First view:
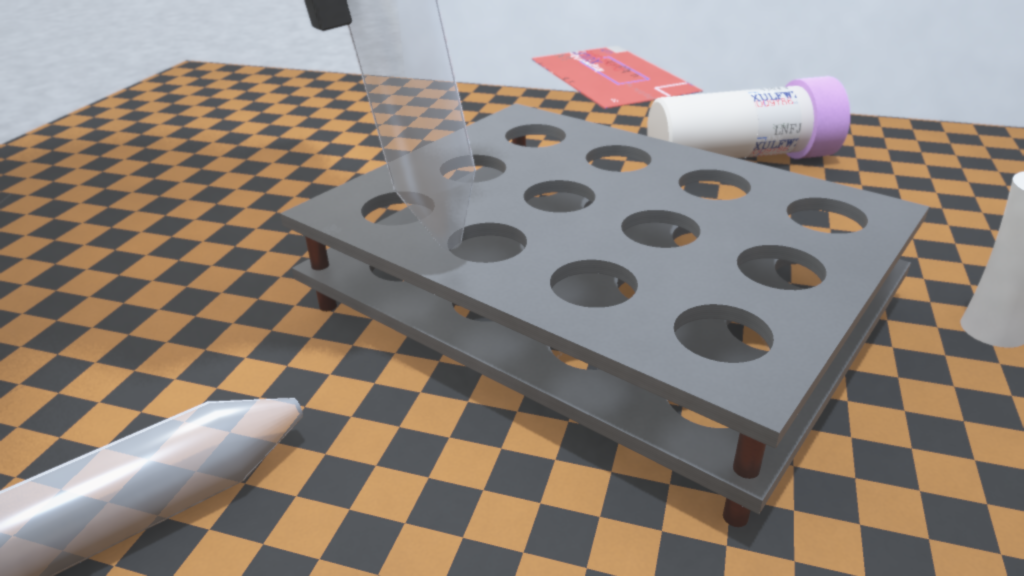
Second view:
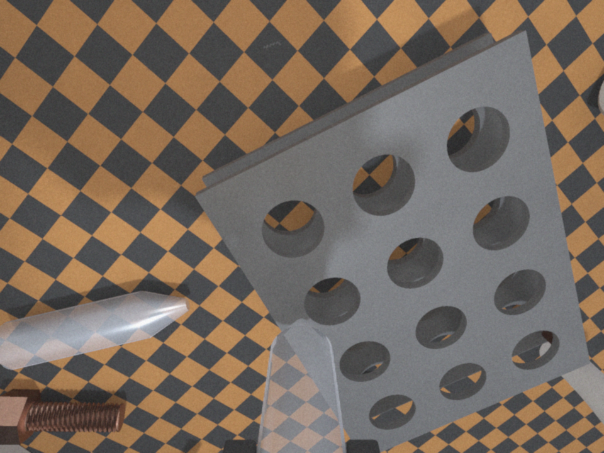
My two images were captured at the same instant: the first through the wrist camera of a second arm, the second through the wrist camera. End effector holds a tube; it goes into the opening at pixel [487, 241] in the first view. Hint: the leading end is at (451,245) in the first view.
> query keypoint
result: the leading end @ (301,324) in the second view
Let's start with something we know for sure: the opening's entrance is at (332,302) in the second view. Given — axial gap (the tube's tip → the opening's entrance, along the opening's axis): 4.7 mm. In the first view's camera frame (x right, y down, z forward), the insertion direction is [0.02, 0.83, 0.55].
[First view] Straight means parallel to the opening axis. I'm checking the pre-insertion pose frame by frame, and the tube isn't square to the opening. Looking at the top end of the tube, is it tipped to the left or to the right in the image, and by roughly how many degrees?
To the left, about 9.1°
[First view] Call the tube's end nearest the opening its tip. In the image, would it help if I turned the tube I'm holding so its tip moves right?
No
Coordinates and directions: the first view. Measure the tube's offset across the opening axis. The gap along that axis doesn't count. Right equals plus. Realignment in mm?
8.6 mm
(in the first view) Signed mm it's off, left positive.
8.6 mm
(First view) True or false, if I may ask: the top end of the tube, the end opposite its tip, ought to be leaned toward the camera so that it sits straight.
True
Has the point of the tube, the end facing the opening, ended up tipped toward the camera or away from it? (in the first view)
Toward the camera
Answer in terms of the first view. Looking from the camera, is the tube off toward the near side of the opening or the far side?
Near side
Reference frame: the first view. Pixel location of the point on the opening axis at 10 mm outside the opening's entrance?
(485,205)
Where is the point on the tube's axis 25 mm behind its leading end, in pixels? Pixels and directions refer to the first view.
(425,142)
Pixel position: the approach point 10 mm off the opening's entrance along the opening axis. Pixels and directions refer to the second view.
(338,320)
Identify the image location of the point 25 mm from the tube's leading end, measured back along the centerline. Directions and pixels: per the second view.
(301,371)
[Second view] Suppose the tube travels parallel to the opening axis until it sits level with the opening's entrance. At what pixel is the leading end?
(299,316)
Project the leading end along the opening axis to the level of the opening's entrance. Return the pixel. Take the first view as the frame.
(452,262)
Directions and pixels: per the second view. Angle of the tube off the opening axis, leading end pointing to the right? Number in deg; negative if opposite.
4.4
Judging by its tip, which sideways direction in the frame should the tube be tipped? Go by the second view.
Left
